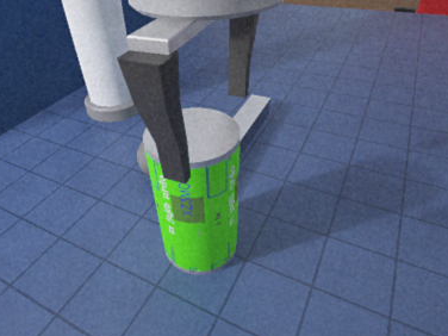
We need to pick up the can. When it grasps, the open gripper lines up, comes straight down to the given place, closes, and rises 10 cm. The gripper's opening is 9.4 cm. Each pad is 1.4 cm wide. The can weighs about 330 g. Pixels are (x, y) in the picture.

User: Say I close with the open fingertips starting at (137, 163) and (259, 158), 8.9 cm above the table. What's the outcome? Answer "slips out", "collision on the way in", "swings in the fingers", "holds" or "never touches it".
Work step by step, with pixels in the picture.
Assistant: Way in: clear.
The fingers overlap it by 3.3 cm from their tips.
Width at the pads: 6.4 cm
Once gripped, the pads press on it about 5° from head-on.
Weight: about 330 g
Center of mass: (196, 195), 1.0 cm horizontally from the middle of where it's gripped
The pads can hold that.
Answer: holds
